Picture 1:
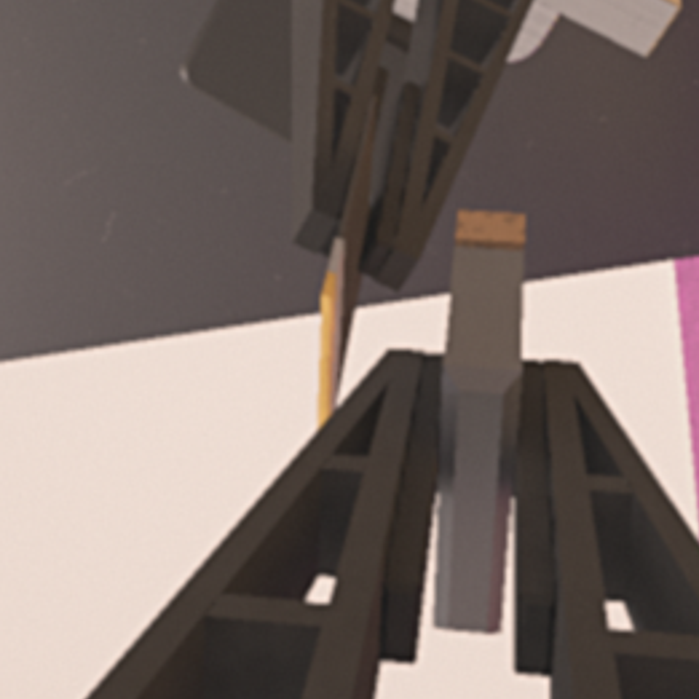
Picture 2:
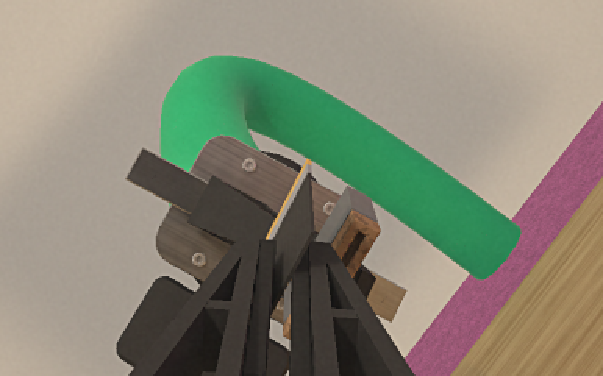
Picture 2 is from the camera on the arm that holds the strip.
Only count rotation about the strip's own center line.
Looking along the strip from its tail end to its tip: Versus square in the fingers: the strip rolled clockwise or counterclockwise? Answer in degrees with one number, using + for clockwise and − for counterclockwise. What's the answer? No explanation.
+24
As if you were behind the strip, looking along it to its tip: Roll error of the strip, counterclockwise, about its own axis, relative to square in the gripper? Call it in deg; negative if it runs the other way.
-24
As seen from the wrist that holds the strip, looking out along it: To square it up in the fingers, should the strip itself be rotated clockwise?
no
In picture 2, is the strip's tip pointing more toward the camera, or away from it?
away
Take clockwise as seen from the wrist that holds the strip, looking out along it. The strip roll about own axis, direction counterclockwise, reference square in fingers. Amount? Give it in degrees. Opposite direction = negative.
-24
